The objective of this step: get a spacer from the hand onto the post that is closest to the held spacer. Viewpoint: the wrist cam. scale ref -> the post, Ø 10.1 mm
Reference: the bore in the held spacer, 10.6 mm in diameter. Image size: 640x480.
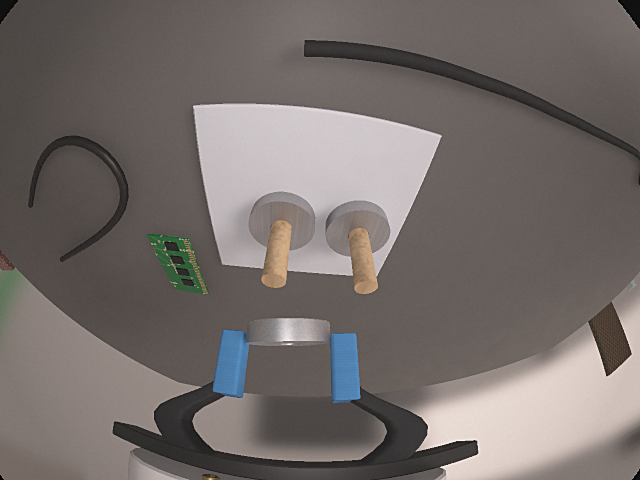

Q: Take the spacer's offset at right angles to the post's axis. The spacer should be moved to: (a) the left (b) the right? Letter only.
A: a
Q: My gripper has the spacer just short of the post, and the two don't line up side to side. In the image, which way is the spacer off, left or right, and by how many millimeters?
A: Right, 7.5 mm
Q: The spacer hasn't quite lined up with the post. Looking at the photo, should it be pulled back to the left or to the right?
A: It should be pulled back to the left.
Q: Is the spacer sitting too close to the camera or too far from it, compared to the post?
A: Too far
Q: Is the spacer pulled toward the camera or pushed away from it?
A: pushed
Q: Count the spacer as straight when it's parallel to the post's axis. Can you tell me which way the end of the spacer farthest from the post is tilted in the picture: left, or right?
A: Right
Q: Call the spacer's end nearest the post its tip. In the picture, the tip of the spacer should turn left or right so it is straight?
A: right
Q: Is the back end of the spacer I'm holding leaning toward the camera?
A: No.
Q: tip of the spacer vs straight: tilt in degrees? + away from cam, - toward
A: -16°
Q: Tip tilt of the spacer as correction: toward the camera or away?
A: As correction, the tip should be tilted 16° away from the camera.
